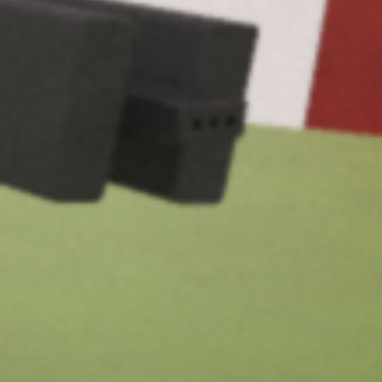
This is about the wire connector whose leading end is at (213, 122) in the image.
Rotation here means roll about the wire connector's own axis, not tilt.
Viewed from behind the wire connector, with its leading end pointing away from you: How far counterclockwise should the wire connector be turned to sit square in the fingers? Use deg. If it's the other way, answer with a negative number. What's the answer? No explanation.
5

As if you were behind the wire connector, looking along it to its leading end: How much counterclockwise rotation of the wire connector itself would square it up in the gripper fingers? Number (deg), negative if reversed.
5

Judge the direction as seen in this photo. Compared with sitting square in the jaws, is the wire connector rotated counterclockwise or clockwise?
Counterclockwise

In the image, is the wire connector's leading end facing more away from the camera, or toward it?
Toward
